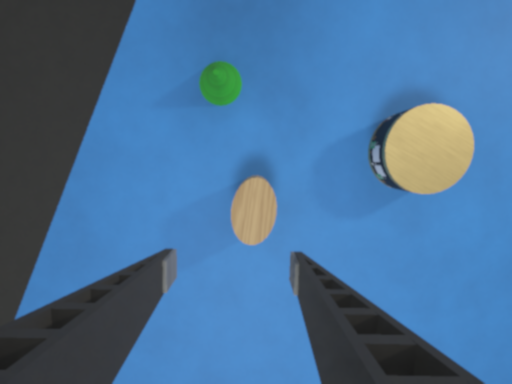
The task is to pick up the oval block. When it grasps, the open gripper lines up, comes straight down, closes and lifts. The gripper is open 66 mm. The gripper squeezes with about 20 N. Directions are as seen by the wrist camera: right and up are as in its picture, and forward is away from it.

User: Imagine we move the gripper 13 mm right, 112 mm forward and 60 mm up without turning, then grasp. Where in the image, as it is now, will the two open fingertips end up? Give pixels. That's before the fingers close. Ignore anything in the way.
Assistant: [224, 174] and [287, 175]

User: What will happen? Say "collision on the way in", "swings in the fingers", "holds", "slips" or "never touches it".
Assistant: slips
